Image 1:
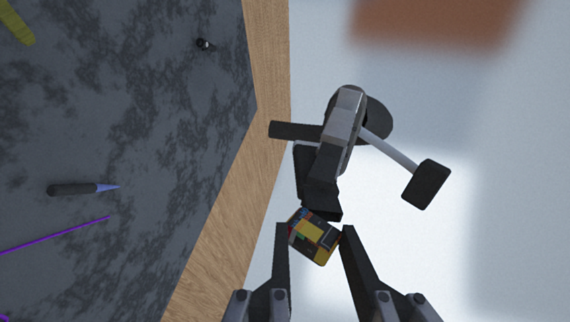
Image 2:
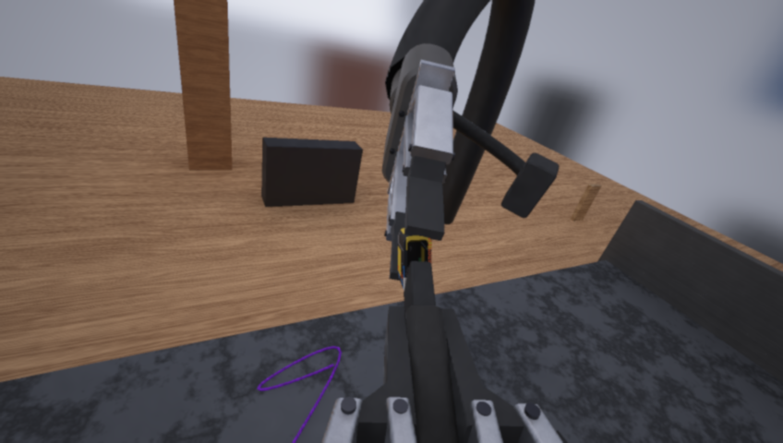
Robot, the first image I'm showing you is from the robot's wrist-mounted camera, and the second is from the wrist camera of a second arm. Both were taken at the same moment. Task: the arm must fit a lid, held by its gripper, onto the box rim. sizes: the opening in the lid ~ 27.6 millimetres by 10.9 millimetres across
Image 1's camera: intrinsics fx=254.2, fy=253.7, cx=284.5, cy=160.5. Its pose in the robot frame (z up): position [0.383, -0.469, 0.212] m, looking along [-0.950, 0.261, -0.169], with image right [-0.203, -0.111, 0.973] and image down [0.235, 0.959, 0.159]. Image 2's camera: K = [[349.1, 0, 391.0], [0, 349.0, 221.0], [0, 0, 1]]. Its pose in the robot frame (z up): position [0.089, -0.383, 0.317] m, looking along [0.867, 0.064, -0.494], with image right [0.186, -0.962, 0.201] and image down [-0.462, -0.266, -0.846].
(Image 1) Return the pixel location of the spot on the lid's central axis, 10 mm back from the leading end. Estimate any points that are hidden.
(310, 235)

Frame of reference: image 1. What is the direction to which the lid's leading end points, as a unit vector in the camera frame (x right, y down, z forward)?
[0.54, -0.38, 0.75]

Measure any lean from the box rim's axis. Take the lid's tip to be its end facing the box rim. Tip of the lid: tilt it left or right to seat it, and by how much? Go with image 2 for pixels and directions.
Left by 10°

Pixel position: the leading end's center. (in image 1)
(318, 225)

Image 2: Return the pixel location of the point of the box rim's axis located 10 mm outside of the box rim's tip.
(415, 262)

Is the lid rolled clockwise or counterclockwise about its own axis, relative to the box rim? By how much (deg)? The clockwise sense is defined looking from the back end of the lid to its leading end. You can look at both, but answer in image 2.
4° clockwise

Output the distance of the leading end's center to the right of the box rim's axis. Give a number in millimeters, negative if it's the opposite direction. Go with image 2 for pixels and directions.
+0.8

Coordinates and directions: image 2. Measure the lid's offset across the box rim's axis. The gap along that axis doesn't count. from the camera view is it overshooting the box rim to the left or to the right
to the right

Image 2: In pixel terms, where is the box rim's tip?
(416, 278)

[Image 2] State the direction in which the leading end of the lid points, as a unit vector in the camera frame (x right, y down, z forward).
[0.12, 0.20, -0.97]

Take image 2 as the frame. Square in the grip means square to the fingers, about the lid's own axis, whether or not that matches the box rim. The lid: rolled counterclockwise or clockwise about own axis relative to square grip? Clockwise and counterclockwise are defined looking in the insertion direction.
Clockwise

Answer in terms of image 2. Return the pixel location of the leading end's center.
(417, 265)

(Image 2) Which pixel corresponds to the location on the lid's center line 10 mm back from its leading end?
(414, 259)

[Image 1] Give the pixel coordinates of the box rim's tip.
(323, 215)

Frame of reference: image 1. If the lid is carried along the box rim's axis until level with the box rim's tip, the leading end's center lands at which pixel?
(315, 212)

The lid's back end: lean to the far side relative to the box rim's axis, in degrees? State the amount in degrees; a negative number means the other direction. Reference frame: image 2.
+33

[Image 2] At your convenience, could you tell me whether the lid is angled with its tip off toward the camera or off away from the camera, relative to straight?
Toward

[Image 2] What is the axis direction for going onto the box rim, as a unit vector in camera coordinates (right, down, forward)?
[0.00, 0.71, -0.71]

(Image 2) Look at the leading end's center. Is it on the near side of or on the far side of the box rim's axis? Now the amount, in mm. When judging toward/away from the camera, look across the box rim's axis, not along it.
6.2 mm to the far side

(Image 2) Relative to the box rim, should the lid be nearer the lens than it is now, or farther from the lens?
Nearer

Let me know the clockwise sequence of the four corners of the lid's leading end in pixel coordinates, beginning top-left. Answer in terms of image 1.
(299, 204), (344, 232), (336, 247), (294, 220)

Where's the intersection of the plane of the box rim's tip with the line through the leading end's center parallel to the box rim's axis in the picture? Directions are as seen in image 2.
(419, 286)

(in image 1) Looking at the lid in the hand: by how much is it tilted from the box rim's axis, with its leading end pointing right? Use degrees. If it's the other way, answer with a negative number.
+33

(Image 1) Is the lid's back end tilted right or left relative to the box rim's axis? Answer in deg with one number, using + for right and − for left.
-33
